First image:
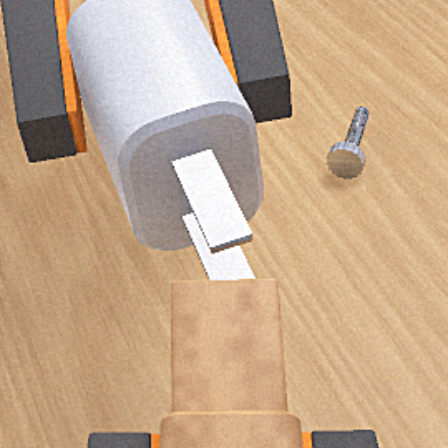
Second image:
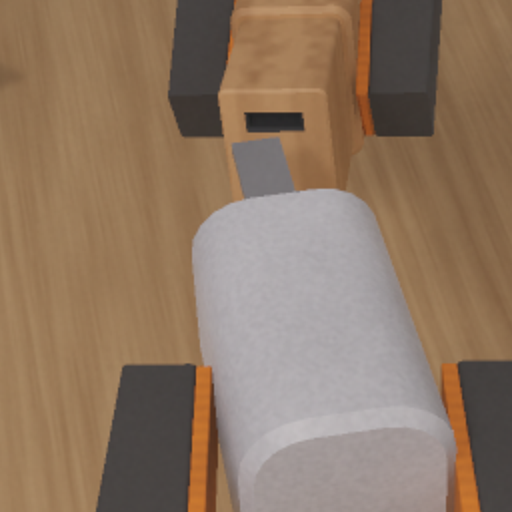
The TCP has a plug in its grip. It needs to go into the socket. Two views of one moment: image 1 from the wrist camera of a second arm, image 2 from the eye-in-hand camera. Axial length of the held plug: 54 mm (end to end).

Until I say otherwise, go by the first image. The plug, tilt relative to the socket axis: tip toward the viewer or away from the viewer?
toward
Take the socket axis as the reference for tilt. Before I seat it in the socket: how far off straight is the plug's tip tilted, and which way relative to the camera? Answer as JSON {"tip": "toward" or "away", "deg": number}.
{"tip": "toward", "deg": 8}
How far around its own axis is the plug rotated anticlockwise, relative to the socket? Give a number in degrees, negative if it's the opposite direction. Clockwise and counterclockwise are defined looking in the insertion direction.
-4
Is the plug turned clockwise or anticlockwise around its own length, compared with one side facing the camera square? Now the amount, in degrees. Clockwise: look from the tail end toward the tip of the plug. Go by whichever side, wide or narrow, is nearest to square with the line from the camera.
anticlockwise, 10°
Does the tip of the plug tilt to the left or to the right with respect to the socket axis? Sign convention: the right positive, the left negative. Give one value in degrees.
18
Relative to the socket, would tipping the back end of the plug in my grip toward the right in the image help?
Yes
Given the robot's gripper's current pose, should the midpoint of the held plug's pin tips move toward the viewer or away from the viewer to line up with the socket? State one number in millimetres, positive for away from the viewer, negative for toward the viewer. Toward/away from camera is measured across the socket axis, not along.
1.6
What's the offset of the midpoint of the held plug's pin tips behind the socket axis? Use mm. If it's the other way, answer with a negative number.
-1.6
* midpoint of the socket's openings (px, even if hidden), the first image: (225, 320)
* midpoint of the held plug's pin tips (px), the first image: (237, 273)
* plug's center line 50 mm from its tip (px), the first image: (139, 62)
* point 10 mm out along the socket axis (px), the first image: (223, 260)
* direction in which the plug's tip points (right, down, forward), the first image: [0.25, 0.60, -0.76]
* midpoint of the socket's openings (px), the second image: (279, 161)
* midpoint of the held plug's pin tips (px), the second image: (257, 180)
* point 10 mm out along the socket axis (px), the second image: (269, 205)
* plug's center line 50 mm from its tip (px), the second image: (342, 491)
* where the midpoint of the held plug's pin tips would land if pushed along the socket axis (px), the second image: (264, 151)
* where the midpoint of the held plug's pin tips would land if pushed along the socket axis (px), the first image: (239, 314)
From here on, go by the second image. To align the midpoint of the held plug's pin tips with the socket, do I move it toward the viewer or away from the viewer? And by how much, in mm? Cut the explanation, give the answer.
away, 1.0 mm
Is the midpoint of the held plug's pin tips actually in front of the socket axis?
yes
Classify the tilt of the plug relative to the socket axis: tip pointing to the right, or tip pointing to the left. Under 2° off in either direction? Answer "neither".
left
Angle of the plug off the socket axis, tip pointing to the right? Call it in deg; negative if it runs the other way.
-19
